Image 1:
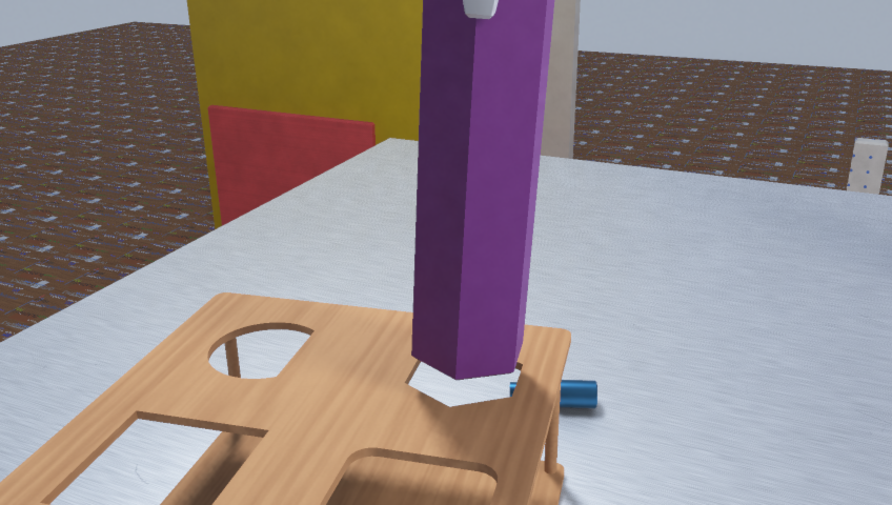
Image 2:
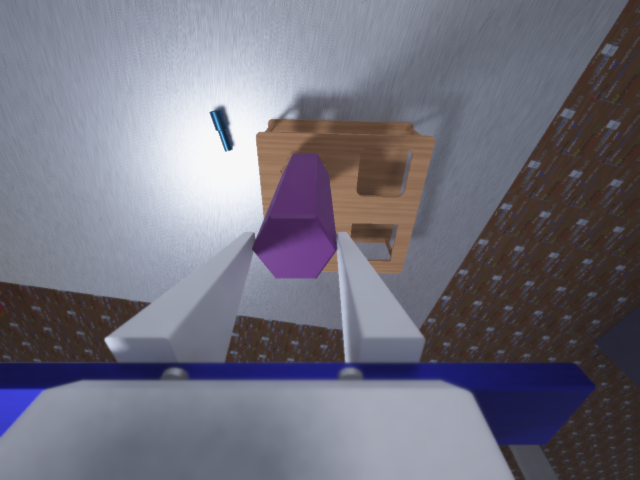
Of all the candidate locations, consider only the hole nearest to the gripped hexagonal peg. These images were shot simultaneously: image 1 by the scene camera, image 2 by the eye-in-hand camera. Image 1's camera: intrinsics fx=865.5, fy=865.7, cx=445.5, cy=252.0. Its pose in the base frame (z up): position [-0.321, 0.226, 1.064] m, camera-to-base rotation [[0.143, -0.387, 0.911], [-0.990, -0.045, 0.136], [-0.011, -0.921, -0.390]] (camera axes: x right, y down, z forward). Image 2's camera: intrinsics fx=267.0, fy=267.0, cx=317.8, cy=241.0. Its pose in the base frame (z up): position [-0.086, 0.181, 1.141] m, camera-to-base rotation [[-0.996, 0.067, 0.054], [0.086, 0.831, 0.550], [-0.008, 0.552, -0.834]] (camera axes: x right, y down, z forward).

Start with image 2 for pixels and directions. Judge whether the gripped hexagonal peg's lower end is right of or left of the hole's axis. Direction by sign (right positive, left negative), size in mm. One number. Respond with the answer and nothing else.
1.4

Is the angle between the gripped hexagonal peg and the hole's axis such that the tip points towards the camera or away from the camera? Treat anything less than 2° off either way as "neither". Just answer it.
away

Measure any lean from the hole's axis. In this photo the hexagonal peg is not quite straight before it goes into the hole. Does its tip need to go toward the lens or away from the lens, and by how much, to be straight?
Toward the lens, 3.4°
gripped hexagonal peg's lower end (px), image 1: (468, 352)
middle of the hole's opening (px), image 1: (464, 373)
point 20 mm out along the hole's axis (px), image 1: (464, 321)
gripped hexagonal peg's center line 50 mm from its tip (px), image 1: (476, 214)
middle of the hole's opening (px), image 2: (304, 171)
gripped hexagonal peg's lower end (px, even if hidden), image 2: (305, 173)
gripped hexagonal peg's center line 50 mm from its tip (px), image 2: (302, 194)
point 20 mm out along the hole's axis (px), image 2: (303, 179)
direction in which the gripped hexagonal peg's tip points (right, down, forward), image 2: [0.00, -0.50, 0.86]
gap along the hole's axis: 9.5 mm
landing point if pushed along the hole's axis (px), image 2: (306, 170)
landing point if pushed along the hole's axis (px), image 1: (468, 376)
